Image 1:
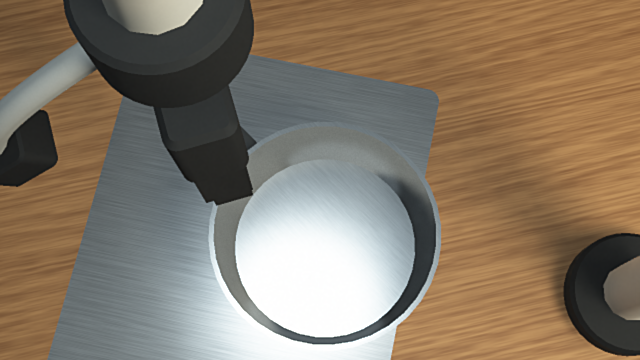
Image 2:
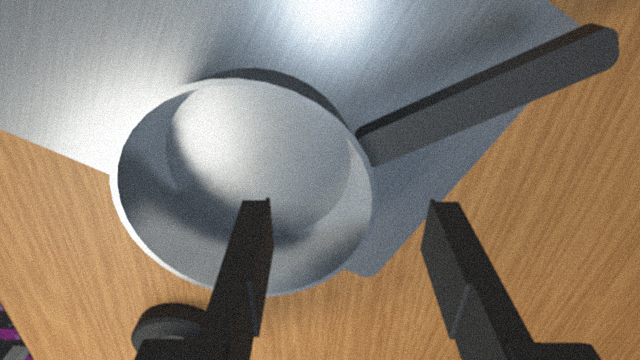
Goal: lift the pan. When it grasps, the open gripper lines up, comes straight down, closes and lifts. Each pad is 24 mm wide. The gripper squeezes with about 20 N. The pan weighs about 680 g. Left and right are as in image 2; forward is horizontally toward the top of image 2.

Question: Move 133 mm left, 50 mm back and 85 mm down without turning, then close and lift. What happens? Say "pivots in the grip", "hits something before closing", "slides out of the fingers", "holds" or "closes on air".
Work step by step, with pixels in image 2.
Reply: Open fingertips: (86, 200) and (173, 200)
Their height above the table: 51 mm
Way in: clear.
The fingers overlap it by 6 mm from their tips.
Width at the pads: 4 mm
Once gripped, the pads press on it about 5° from head-on.
Weight: about 680 g
Center of mass: (265, 173), 87 mm horizontally from the middle of where it's gripped
That's more twist than the pads can resist.
Answer: pivots in the grip

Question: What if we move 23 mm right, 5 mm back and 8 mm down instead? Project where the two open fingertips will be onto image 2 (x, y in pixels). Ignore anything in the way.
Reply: (333, 221) and (476, 222)

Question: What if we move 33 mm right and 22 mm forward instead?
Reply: (366, 173) and (533, 175)

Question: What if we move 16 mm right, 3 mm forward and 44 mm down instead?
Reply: (317, 159) and (437, 160)

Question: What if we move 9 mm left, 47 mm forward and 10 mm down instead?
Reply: (238, 90) and (411, 91)
